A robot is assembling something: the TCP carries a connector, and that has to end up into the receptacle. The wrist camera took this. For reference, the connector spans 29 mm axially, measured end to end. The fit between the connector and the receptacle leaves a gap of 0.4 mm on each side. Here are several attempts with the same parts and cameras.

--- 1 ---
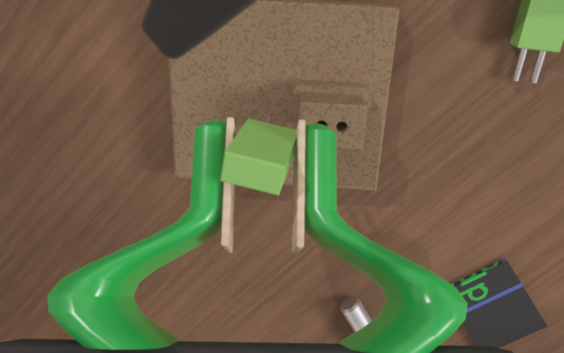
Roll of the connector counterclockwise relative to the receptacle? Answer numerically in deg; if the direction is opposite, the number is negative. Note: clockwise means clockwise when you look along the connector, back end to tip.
-9
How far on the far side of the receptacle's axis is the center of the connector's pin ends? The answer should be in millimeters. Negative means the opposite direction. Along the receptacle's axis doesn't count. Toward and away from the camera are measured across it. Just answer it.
-3
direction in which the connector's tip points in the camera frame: [0.15, -0.41, 0.90]

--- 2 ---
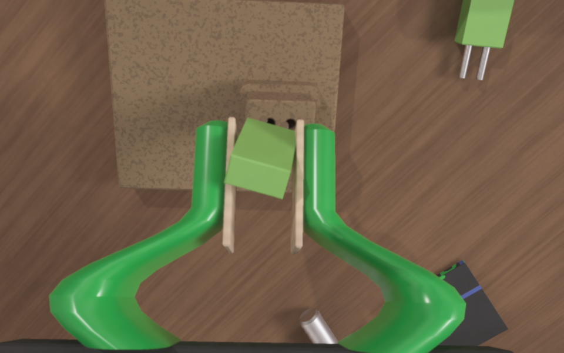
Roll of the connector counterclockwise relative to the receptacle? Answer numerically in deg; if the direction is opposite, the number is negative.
-13
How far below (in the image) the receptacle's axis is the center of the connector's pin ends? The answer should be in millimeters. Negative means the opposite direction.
-2
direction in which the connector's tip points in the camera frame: [0.09, -0.44, 0.89]

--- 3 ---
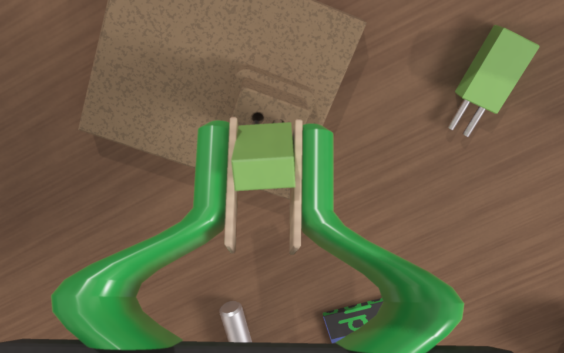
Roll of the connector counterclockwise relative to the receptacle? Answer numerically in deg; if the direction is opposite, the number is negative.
+24
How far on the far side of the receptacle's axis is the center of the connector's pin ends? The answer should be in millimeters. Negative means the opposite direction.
0
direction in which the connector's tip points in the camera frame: [-0.01, -0.41, 0.91]

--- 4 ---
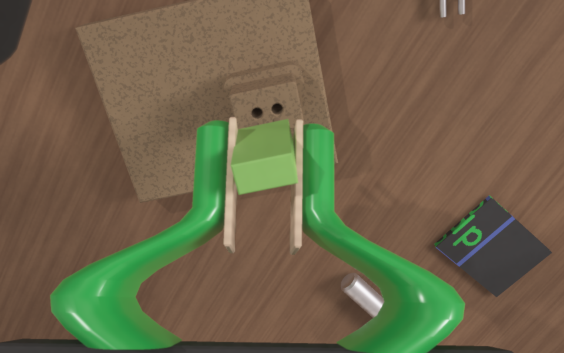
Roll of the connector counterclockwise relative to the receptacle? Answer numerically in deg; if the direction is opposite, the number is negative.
0
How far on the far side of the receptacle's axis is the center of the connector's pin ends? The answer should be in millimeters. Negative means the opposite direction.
0
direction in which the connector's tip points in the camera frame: [-0.03, -0.41, 0.91]

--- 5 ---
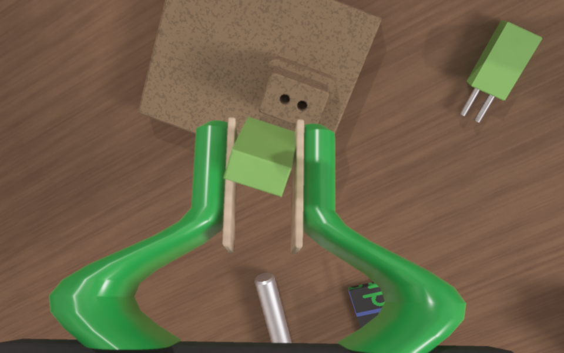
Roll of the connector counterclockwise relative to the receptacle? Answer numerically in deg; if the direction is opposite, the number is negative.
+2
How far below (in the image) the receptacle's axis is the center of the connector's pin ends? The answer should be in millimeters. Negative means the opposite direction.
-1
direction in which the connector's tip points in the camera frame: [0.08, -0.40, 0.91]

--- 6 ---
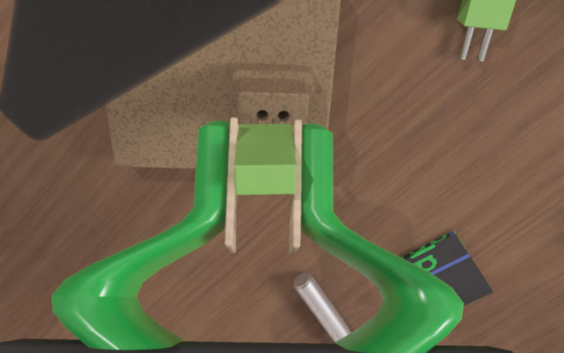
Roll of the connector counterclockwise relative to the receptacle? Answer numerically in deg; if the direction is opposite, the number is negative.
+2
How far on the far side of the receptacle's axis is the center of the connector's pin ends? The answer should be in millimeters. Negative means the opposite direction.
-1
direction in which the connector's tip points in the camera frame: [-0.04, -0.47, 0.88]

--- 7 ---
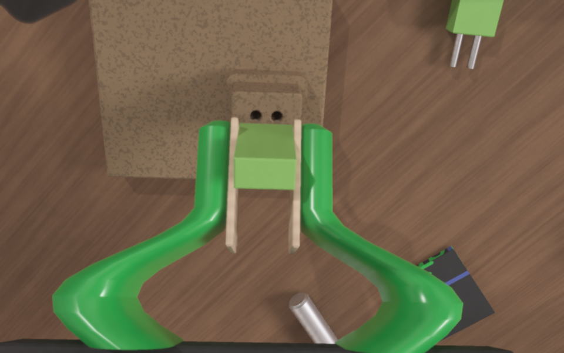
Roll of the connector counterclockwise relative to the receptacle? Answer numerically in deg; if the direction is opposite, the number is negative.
0
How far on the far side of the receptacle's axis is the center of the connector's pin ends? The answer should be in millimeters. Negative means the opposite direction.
0
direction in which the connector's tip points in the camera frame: [-0.03, -0.41, 0.91]

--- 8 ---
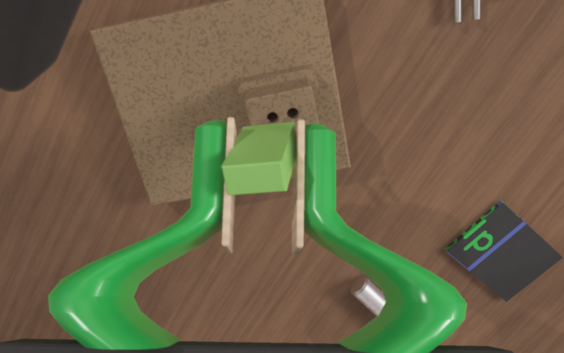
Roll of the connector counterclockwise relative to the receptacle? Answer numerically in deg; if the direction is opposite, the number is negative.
-3
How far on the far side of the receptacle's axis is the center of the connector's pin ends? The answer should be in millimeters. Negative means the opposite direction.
-1
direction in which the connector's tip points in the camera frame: [0.13, -0.46, 0.88]
